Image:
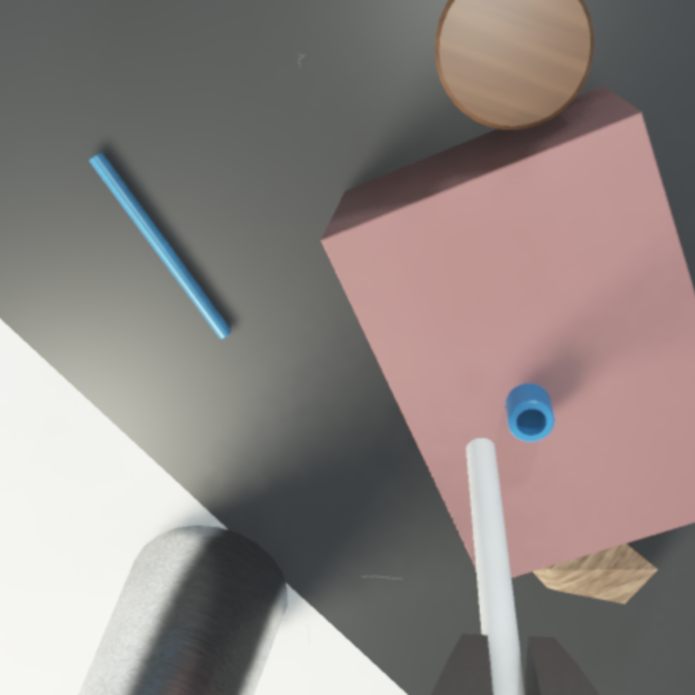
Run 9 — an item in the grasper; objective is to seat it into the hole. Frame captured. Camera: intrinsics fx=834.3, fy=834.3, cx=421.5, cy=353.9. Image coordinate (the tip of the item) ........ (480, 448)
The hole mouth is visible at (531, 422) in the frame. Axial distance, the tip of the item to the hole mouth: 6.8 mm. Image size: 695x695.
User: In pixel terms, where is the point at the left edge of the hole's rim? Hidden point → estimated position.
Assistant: (516, 424)
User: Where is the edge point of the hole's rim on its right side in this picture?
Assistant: (546, 420)
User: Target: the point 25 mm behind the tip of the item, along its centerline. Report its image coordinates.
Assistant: (489, 533)
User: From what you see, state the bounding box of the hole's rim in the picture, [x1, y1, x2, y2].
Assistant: [516, 408, 546, 435]
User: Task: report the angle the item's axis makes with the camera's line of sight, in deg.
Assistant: 45
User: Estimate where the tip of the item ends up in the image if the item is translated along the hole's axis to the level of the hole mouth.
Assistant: (479, 434)
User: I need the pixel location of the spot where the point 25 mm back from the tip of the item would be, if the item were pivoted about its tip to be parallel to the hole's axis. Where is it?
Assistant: (484, 511)
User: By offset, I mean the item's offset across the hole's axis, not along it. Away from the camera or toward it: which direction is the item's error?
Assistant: Away from the camera.
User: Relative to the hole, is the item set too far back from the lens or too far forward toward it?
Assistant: Too far back from the lens, 1.6 mm.
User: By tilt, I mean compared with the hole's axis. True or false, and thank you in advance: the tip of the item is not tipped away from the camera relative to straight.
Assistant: True
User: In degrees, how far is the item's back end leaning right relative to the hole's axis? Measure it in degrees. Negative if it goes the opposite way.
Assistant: 1
